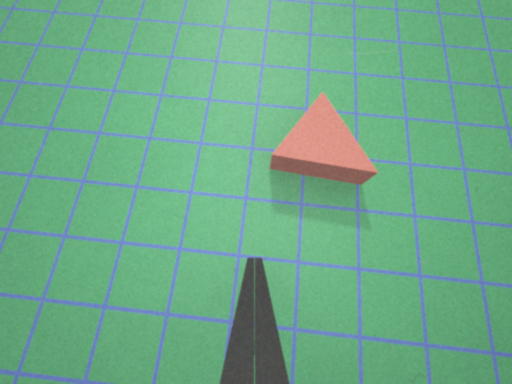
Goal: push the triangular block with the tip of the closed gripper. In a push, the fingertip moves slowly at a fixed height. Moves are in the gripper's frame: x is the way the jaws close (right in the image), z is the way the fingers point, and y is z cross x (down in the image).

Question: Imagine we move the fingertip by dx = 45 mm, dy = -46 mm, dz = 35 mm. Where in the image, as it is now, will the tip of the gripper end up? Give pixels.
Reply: [335, 154]

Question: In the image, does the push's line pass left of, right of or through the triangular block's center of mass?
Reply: Right of it

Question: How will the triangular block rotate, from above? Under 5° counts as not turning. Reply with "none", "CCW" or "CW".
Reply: CCW

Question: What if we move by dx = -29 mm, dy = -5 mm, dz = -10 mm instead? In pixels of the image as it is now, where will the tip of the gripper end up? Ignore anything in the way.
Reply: [188, 270]
